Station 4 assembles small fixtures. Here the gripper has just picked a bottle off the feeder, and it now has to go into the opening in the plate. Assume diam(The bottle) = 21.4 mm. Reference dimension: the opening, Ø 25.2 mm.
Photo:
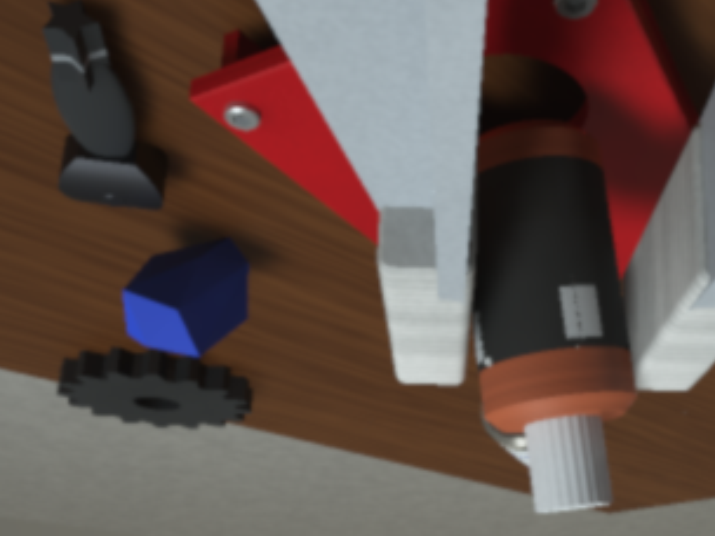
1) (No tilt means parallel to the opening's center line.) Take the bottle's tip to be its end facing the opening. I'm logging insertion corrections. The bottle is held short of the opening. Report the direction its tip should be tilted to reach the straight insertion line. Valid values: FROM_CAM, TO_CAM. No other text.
FROM_CAM
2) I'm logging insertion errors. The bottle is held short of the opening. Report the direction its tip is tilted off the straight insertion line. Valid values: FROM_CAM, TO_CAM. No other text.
TO_CAM
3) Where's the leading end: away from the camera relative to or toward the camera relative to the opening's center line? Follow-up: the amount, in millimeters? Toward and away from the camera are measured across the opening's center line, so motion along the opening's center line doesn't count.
0.9 mm toward
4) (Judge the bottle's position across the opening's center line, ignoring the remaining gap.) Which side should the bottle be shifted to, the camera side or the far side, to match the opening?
The far side, 0.9 mm.
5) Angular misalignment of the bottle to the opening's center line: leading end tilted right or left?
Left
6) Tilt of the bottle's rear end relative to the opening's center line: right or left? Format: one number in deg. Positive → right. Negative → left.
7.7
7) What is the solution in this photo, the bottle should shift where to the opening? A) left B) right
A
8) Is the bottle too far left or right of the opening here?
right
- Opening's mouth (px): x=503, y=112
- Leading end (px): x=524, y=149
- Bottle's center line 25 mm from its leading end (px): x=547, y=316
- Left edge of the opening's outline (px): x=418, y=113
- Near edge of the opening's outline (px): x=502, y=54
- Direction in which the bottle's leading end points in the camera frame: [-0.12, -0.98, 0.12]
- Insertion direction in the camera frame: [0.02, -0.96, 0.26]
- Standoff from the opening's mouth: 6.8 mm
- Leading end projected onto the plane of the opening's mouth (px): x=524, y=108
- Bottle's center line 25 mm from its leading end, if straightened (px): x=524, y=309
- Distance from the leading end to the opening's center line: 3.3 mm
